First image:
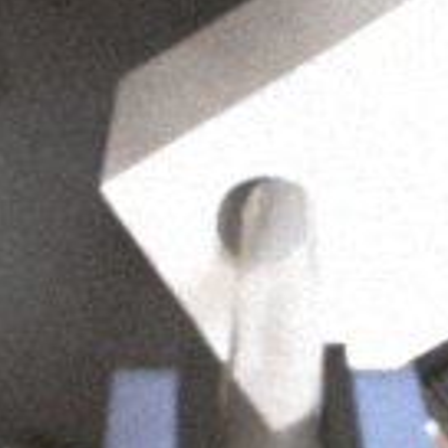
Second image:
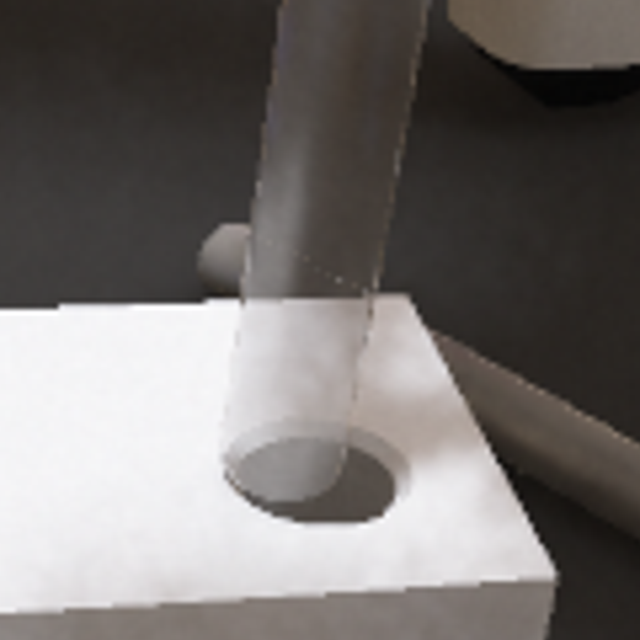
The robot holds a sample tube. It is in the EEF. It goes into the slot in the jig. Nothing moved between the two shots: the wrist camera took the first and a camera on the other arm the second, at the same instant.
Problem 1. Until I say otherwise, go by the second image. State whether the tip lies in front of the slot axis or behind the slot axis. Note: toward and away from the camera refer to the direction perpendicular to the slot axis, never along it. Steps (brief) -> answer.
The second image: tip at (279, 465), slot at (318, 470)
The first image: tip at (283, 211), slot at (262, 224)
Let g be the gap along the axis, d the offset away from the second image's camera, and s the offset to the right in the second image
s ≈ -2.6 mm
In the second image it looks 0.0 mm out along the axis: 0.83 g + 0.56 d + 0.01 s = 0.0
In the first image it looks -1.2 mm out along the axis: 0.39 g + 0.9 d + 0.17 s = -1.2
Solving: g = 0.8 mm, d = -1.2 mm
Answer: In front

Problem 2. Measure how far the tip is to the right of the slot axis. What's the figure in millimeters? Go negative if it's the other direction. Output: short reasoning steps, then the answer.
Tip at (279, 465), slot at (318, 470)
Gap along the axis ≈ 0.9 mm
Pushed straight in, it lands at (278, 476)
Its miss has a component of 39.0 px to the left
Scale that way ≈ 14.79 px/mm
Offset = 39.0 / 14.79 = 2.6 mm
Answer: -2.6

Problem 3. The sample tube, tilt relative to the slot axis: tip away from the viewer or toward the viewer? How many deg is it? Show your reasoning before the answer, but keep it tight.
Tip at (279, 465)
30 mm back along its center line: (344, 68)
If it were straight, that would be at (321, 49)
The difference has a component of 13.9 px toward the viewer
At about 6.31 px/mm, that's 13.9 / 6.31 = 2.2 mm
Its rear end leans asin(2.2 / 30) = 4° that way, so its tip points away from the viewer
Answer: Away, 4 degrees

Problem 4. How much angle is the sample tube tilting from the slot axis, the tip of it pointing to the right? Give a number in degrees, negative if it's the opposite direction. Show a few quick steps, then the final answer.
Tip at (279, 465)
30 mm back along its center line: (344, 68)
If it were straight, that would be at (321, 49)
The difference has a component of 25.7 px to the right
At about 16.83 px/mm, that's 25.7 / 16.83 = 1.5 mm
Its rear end leans asin(1.5 / 30) = 3° that way, so its tip points to the left
Answer: -3
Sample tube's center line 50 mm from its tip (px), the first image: (270, 417)
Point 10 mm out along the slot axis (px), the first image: (266, 261)
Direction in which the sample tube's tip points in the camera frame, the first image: [0.06, -0.24, 0.97]
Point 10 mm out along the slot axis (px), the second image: (333, 343)
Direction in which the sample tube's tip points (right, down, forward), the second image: [-0.08, 0.80, 0.59]
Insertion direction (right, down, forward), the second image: [-0.04, 0.85, 0.52]
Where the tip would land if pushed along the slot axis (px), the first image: (282, 208)

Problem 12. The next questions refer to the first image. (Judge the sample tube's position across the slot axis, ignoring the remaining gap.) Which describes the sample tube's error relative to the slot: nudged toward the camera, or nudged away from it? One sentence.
It's nudged toward the camera.

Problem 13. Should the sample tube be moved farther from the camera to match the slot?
Yes
